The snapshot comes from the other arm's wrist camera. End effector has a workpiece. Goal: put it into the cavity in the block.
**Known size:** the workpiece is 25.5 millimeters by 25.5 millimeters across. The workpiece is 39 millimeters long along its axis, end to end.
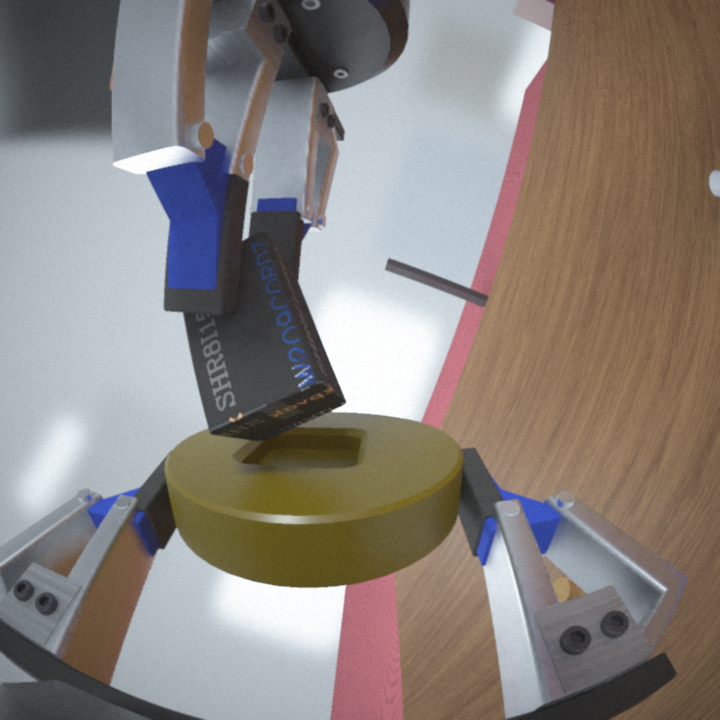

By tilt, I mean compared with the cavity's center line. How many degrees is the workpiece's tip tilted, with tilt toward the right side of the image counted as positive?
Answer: 16.8°
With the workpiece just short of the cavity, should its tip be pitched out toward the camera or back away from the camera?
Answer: Back away from the camera
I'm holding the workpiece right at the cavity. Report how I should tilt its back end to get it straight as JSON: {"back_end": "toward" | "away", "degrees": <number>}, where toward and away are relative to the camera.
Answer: {"back_end": "toward", "degrees": 28.1}
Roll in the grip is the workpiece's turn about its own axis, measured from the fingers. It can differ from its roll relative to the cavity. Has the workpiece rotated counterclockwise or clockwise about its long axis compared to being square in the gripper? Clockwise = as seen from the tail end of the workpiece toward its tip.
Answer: counterclockwise
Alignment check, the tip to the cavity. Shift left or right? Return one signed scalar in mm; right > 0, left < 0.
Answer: 5
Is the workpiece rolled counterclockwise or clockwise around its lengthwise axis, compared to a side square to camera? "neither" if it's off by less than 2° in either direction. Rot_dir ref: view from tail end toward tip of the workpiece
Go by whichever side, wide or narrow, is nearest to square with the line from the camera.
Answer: clockwise
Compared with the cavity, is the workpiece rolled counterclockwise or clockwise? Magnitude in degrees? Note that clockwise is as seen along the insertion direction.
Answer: clockwise, 1.4°
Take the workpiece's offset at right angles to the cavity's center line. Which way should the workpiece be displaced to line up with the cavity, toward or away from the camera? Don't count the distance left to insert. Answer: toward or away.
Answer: away
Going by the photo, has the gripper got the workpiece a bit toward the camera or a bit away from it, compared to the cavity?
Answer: A bit toward the camera, 17 mm.
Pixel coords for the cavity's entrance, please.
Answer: [305, 444]
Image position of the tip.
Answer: [284, 417]
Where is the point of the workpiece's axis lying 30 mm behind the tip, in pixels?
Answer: [248, 306]
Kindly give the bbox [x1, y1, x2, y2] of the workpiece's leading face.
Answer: [205, 381, 349, 442]
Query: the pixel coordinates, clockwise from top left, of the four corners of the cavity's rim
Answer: [234, 459], [270, 427], [362, 429], [354, 465]
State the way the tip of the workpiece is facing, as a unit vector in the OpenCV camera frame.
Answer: [0.38, 0.87, -0.32]
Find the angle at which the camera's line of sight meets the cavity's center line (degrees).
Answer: 71.6°
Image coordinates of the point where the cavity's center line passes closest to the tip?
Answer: [303, 401]
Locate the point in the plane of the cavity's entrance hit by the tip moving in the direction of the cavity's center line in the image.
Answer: [288, 468]
